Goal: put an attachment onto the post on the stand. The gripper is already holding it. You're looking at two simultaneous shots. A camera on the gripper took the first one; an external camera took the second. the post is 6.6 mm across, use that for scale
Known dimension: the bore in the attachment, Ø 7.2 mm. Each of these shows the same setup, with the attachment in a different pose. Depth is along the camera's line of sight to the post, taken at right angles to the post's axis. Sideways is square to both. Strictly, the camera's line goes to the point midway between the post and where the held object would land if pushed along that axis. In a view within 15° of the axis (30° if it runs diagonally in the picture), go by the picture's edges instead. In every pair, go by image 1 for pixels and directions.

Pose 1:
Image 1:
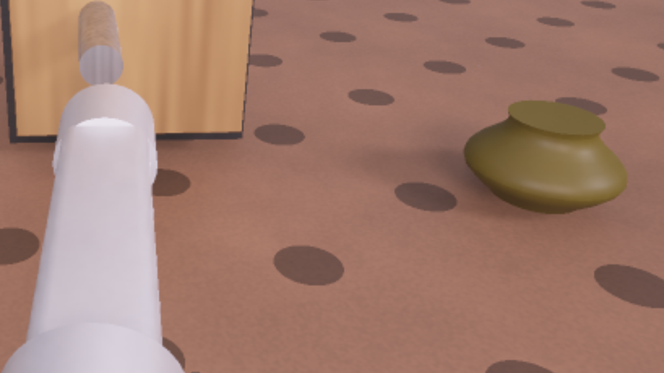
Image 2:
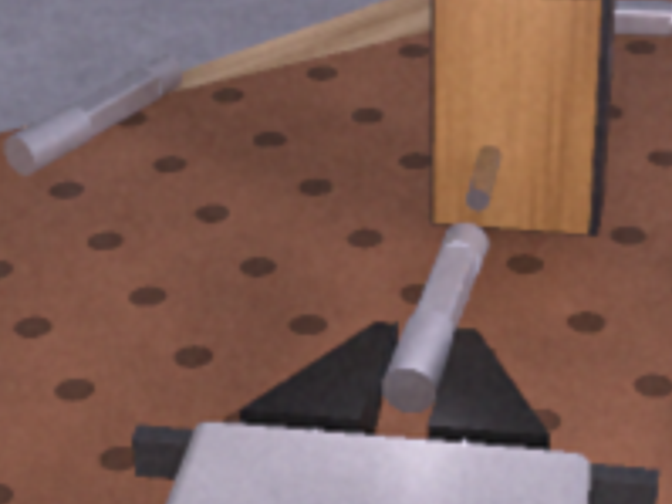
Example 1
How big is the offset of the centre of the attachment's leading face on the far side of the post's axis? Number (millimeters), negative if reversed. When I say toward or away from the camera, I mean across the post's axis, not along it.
-0.2
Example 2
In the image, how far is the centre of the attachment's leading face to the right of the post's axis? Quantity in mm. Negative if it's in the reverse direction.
0.1

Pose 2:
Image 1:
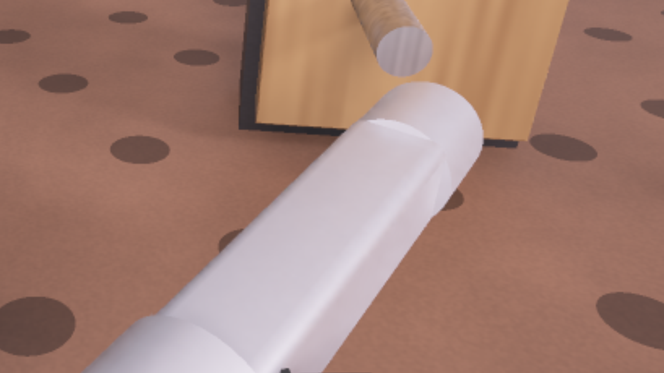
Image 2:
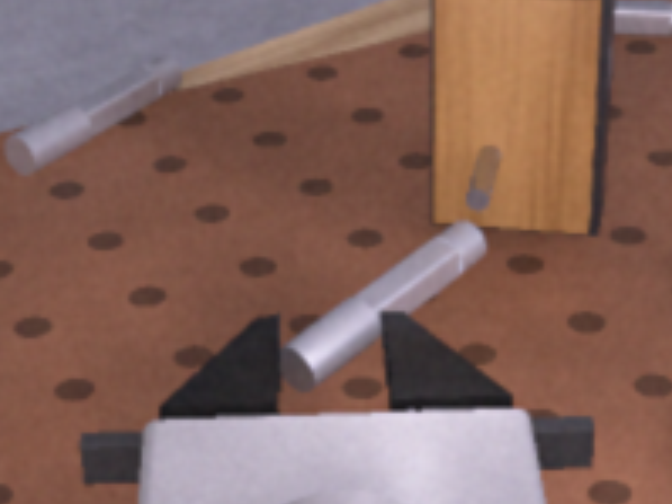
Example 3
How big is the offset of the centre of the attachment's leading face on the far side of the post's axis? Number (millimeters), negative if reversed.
2.7
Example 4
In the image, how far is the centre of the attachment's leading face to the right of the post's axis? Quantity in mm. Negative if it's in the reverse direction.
-1.8
